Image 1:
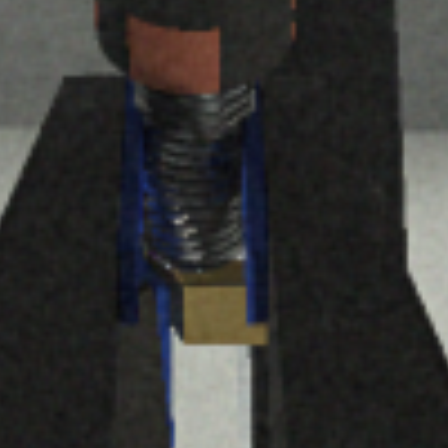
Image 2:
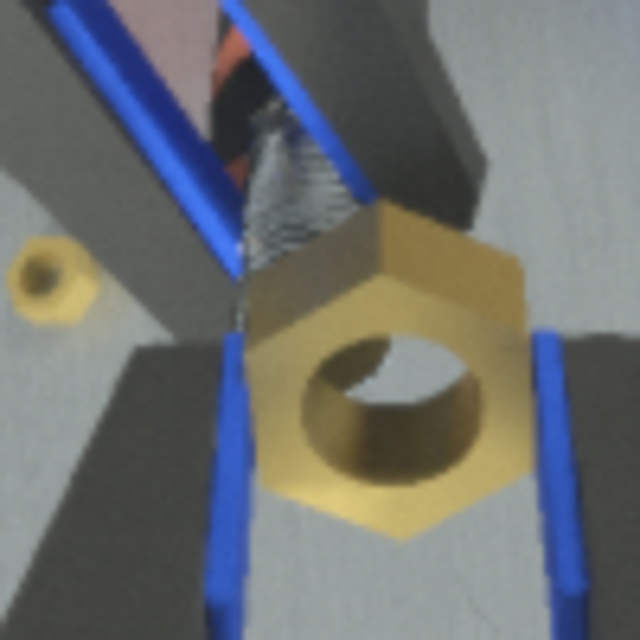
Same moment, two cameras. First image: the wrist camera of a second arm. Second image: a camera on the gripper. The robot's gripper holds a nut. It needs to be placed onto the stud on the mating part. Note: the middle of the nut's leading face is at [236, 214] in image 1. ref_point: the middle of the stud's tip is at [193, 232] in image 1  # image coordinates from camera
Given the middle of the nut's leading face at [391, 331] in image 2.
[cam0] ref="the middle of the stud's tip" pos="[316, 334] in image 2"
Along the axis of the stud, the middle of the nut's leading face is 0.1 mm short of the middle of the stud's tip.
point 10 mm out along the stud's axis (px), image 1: [192, 303]
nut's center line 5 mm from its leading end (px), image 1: [235, 250]
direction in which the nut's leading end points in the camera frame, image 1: [0.00, -0.69, -0.72]
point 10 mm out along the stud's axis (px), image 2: [313, 430]
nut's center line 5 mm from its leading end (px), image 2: [391, 378]
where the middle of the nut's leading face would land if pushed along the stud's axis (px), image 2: [391, 330]
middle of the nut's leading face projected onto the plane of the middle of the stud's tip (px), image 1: [236, 213]

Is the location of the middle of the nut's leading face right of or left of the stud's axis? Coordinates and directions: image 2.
right

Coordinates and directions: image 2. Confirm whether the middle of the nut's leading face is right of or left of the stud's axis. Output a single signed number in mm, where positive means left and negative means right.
-4

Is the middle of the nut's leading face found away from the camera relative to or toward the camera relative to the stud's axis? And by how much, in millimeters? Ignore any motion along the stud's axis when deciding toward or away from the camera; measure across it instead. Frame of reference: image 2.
0 mm
